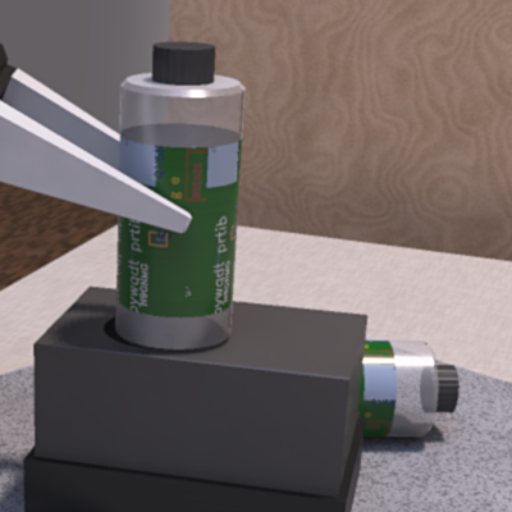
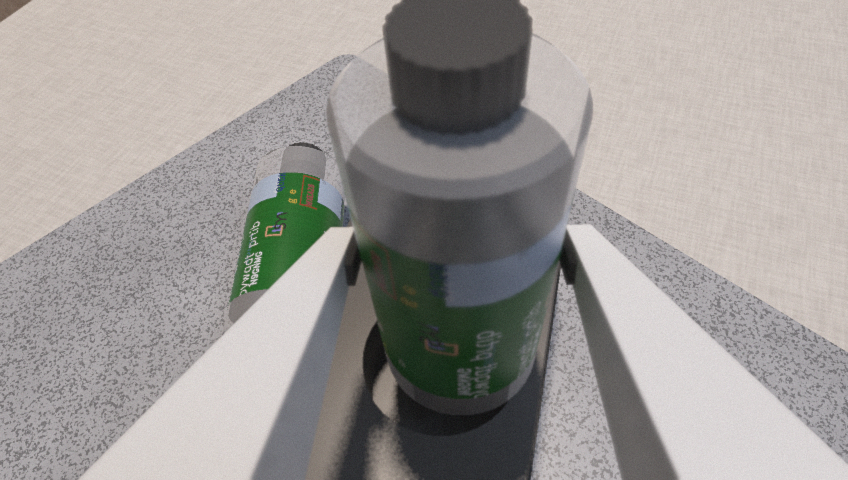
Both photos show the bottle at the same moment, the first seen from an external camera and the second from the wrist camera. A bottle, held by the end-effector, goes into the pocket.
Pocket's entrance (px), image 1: [163, 329]
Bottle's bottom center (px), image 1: [173, 334]
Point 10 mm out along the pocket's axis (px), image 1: [164, 304]
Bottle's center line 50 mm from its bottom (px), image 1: [178, 205]
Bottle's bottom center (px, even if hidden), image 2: [460, 344]
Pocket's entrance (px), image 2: [440, 356]
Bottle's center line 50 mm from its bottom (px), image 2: [459, 247]
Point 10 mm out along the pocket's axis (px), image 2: [439, 341]
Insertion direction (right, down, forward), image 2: [0.06, 0.59, 0.80]
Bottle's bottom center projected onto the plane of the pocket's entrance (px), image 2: [460, 345]
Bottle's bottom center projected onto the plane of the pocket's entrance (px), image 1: [173, 334]
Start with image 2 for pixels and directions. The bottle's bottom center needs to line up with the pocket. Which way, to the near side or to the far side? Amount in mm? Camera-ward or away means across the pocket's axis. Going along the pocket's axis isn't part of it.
Near side, 3.5 mm
